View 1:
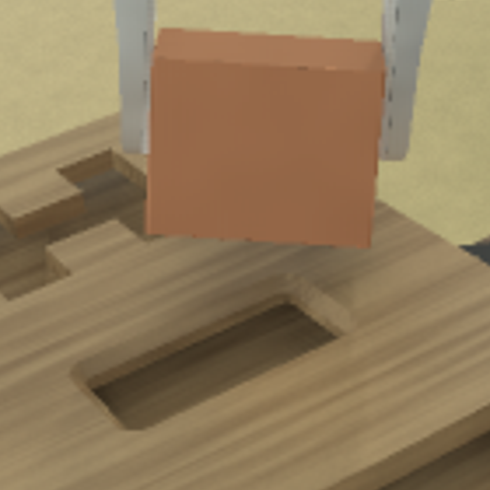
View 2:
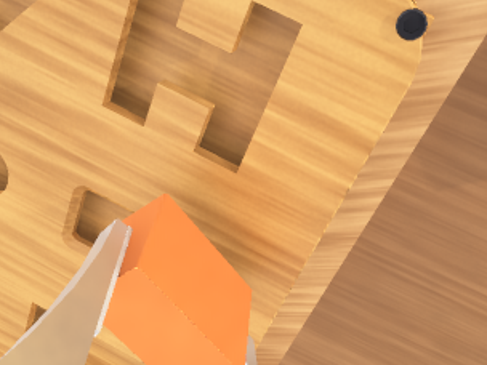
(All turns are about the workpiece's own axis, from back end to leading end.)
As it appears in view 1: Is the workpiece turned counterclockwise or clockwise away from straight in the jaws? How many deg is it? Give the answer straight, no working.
clockwise, 6°
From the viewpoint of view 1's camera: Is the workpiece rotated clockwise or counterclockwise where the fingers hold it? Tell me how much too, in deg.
clockwise, 6°
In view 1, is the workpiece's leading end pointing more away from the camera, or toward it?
away
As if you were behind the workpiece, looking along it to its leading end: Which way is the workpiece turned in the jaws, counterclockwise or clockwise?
clockwise
